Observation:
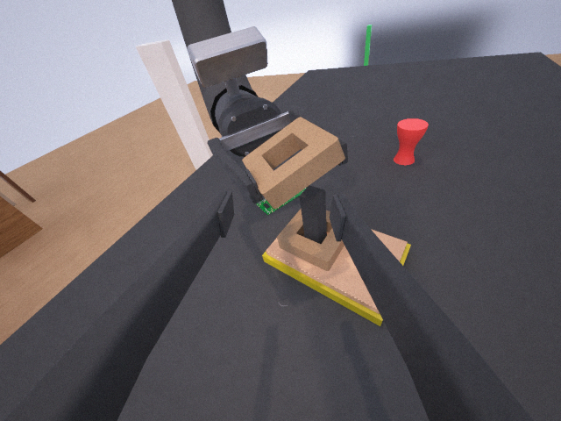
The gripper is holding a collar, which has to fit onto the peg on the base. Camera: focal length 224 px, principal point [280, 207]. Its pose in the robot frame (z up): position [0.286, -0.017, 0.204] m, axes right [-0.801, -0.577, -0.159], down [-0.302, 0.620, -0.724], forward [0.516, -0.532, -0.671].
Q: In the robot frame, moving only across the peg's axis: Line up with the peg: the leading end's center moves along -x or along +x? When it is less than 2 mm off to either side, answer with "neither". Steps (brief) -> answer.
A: Move right ≈ 12.7 mm, along [-0.82, -0.58, 0.00]
Move to the far side ≈ 7.1 mm, along [0.58, -0.82, 0.00]
x: 12.7 × -0.82 + 7.1 × 0.58 = -6.3 mm
So: -x
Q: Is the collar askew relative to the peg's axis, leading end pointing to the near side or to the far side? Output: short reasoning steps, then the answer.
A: Leading end at [293, 166]
10 mm back along its center line: [287, 156]
If it were straight, that would be at [291, 154]
The difference has a component of 0.5 px to the near side
At about 0.72 px/mm, that's 0.5 / 0.72 = 0.7 mm
Its upper end leans asin(0.7 / 10) = 4° that way, so its leading end points to the far side
So: far side
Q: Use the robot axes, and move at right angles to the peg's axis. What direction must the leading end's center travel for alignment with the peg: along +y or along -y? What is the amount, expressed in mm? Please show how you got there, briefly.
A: Move right ≈ 12.7 mm, along [-0.82, -0.58, 0.00]
Move to the far side ≈ 7.1 mm, along [0.58, -0.82, 0.00]
y: 12.7 × -0.58 + 7.1 × -0.82 = -13.2 mm
So: 13.2 mm -y
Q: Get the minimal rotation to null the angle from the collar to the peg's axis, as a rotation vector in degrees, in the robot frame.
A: [14, -13, 0]
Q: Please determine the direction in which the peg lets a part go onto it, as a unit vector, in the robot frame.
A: [0.00, 0.00, -1.00]
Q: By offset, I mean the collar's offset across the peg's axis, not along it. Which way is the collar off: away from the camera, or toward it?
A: toward
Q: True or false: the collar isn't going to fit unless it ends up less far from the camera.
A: False
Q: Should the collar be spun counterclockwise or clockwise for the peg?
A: Counterclockwise
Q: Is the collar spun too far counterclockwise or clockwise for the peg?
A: Clockwise
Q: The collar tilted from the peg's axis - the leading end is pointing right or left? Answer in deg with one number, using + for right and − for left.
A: 19
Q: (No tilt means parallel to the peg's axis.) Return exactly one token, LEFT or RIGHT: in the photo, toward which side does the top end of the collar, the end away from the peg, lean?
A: LEFT
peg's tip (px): [312, 192]
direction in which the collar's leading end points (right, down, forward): [0.47, 0.60, 0.64]
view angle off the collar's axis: 57°
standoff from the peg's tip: 33.1 mm
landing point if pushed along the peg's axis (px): [297, 200]
